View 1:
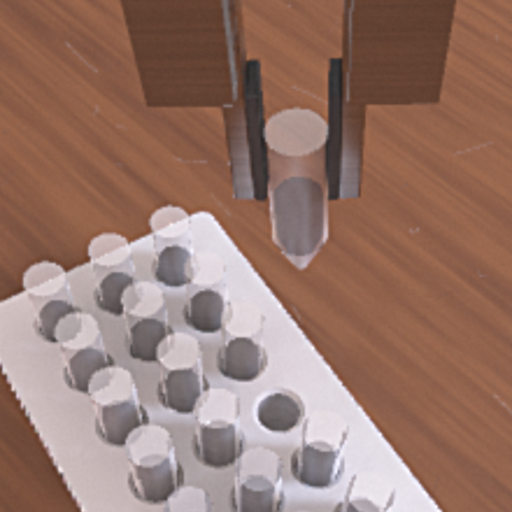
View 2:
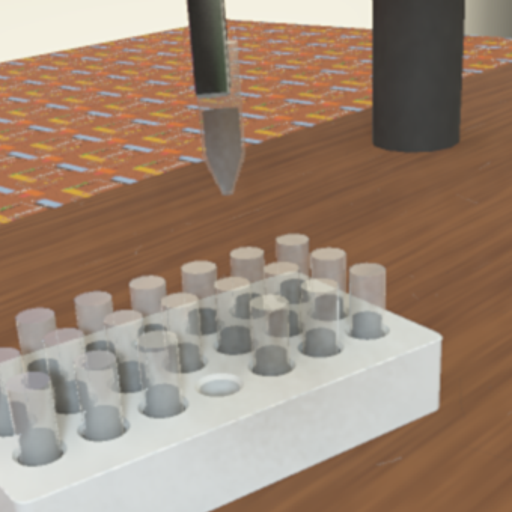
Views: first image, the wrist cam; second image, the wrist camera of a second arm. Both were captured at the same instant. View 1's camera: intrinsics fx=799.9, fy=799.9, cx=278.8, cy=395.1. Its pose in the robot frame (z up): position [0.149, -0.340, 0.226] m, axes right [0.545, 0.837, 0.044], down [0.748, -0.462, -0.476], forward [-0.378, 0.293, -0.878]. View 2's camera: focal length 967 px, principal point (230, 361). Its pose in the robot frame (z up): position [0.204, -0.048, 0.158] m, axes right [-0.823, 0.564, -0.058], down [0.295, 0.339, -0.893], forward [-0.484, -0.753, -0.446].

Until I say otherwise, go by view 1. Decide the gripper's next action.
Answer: Swing the grasped tube's top 5 degrees right, pivoting on its tip. Shift the grasped tube 2 mm left and 6 mm towards the camera. Then guide it straight in.
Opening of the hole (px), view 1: (278, 410)
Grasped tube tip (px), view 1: (301, 263)
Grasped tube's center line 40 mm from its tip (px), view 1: (296, 132)
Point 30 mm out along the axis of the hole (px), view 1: (283, 357)
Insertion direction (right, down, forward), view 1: [-0.04, 0.48, 0.88]
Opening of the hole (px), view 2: (219, 385)
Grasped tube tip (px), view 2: (227, 193)
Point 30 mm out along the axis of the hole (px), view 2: (213, 295)
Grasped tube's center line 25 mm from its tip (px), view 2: (219, 102)
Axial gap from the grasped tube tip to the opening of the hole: 62 mm
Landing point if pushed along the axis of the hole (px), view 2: (239, 387)
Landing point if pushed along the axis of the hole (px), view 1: (286, 392)
